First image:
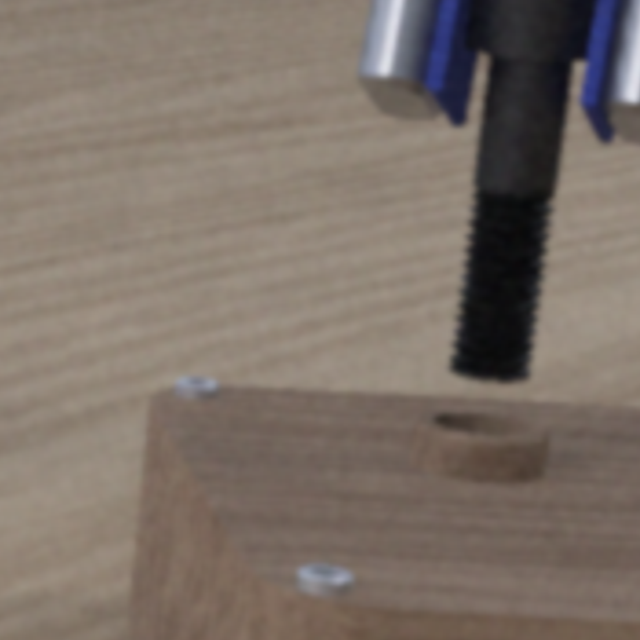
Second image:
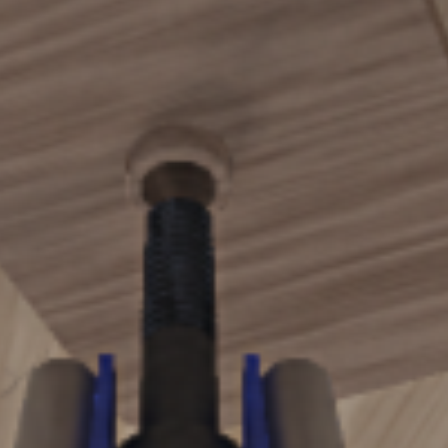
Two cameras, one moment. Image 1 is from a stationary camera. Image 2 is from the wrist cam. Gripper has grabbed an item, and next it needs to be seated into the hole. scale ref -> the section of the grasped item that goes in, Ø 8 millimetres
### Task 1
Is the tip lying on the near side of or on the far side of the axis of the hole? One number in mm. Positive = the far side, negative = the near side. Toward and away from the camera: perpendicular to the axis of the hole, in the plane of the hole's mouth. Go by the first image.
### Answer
0
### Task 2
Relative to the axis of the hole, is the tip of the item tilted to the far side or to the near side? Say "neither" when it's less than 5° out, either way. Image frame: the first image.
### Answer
neither
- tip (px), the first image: [489, 374]
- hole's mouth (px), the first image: [482, 423]
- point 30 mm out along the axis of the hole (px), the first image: [525, 104]
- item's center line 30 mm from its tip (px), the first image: [532, 52]
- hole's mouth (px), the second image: [178, 188]
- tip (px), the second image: [179, 219]
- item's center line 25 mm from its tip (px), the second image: [179, 415]
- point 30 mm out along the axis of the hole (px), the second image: [178, 416]
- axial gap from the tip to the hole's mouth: 5 mm
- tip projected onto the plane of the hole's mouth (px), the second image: [179, 189]
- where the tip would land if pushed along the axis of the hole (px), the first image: [482, 424]
